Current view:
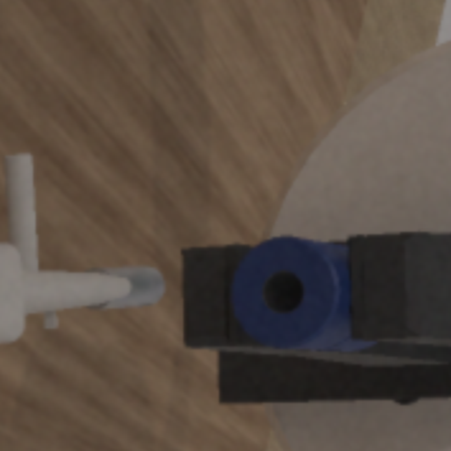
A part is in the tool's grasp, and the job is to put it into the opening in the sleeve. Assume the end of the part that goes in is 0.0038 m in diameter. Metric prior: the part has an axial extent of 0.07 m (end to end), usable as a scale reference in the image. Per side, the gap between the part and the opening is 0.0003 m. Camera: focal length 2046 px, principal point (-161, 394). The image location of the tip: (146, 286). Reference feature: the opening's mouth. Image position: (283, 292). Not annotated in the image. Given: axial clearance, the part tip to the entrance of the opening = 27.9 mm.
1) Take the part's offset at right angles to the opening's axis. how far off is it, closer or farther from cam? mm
farther, 3.8 mm
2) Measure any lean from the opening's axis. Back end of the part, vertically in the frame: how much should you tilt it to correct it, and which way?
3°, up
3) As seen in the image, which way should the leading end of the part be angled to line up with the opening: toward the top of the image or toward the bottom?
bottom
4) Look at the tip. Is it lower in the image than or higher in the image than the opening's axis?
lower
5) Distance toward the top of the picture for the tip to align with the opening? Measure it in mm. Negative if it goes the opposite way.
0.8
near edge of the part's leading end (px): (165, 288)
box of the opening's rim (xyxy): [263, 271, 302, 312]
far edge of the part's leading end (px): (128, 284)
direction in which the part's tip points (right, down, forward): [0.52, -0.07, 0.85]
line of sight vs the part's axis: 23°
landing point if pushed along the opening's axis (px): (248, 296)
